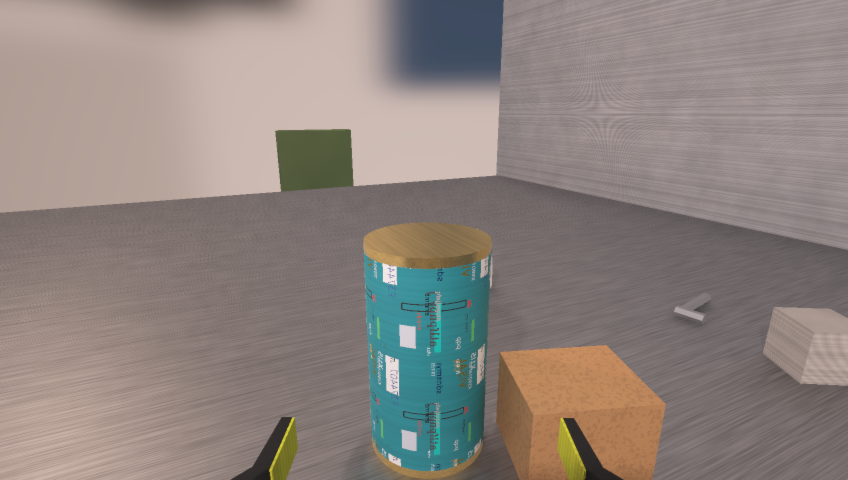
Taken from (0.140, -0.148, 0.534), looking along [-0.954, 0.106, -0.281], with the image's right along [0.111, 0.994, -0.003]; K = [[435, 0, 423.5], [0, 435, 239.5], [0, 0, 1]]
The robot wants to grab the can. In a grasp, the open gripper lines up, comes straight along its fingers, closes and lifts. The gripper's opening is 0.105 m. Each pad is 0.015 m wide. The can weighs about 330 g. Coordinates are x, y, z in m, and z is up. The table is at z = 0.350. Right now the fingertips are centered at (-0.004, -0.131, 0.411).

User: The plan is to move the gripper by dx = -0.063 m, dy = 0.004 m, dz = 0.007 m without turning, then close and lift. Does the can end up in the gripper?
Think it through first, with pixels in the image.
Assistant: Open fingertips: (322, 338) and (518, 338)
Their height above the table: 0.068 m
Way in: clear.
The fingers overlap it by 0.025 m from their tips.
Width at the pads: 0.063 m
Once gripped, the pads press on it about 20° from head-on.
Weight: about 330 g
Center of mass: (427, 343)
The pads can hold that.
Answer: Yes
